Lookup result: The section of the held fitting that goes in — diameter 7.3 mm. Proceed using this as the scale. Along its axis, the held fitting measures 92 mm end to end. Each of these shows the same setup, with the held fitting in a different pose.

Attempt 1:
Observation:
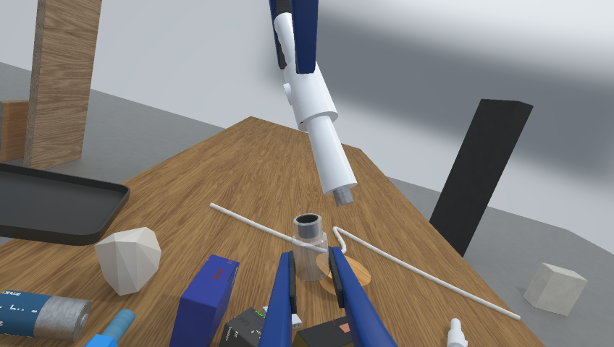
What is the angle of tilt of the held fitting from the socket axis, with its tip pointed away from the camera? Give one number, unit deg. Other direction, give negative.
-28
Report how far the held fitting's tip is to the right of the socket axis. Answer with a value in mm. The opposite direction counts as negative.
15.8
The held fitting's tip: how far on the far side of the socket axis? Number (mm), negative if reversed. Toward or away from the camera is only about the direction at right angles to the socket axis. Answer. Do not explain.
7.0
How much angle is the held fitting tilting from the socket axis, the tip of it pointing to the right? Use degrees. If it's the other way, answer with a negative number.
13
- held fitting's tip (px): (345, 204)
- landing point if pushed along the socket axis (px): (346, 208)
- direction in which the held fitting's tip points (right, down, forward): [0.29, 0.93, -0.23]

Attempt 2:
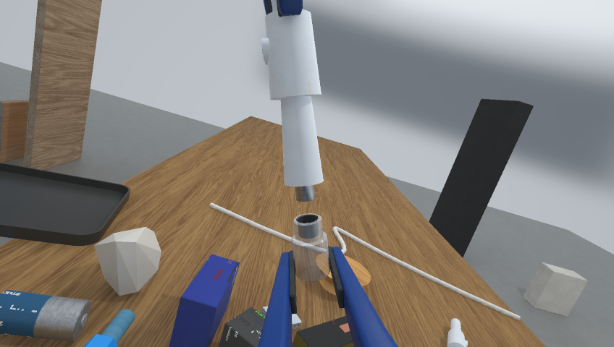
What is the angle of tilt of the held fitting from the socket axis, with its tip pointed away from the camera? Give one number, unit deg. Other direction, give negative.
-5
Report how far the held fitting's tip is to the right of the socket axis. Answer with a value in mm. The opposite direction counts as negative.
0.2
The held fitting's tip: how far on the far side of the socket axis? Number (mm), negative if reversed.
-2.3
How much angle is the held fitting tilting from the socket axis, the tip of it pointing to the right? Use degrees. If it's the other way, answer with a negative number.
0
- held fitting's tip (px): (305, 199)
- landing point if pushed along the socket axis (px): (307, 220)
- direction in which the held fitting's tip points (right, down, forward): [0.09, 0.98, 0.17]

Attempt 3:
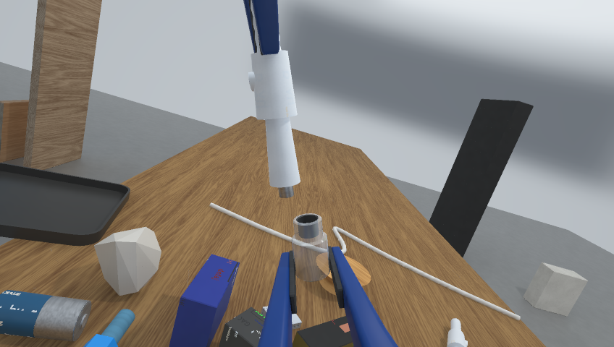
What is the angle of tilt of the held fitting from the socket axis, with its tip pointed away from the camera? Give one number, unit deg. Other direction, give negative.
0
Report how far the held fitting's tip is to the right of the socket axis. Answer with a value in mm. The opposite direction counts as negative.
-7.7
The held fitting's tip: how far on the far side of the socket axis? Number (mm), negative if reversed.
30.5
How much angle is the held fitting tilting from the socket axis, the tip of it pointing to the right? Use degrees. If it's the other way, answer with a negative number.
0
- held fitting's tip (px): (286, 195)
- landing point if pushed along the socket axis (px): (286, 196)
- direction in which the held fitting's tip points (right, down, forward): [0.10, 0.96, 0.26]

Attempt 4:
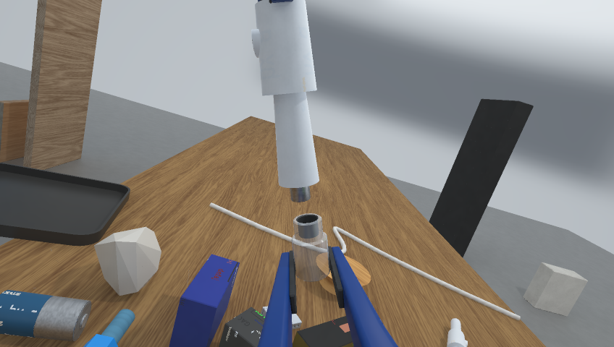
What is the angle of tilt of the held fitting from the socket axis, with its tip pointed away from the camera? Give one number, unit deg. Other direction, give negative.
0
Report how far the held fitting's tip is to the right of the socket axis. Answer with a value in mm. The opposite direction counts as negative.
-1.6
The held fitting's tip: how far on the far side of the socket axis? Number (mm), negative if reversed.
-6.2
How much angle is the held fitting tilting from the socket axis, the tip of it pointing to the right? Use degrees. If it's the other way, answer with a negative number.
0
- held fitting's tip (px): (300, 198)
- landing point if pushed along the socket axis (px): (303, 225)
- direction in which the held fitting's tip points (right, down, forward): [0.09, 0.96, 0.26]

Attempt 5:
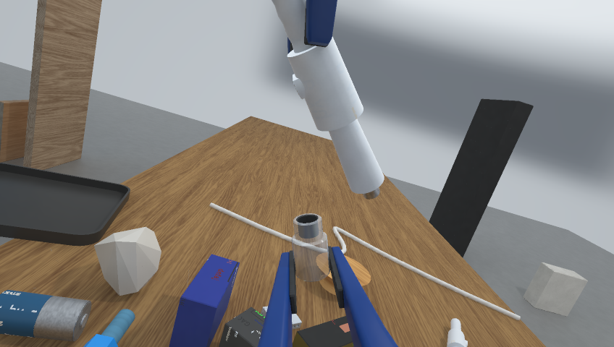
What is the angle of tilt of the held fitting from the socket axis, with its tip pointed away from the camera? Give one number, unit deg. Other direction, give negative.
18
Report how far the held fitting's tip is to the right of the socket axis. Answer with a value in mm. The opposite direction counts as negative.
26.8
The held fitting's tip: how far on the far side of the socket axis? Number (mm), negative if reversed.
13.7
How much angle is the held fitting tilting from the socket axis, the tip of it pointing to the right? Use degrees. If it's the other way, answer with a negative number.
18
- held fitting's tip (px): (371, 193)
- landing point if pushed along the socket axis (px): (372, 201)
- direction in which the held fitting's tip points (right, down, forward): [0.41, 0.77, 0.49]
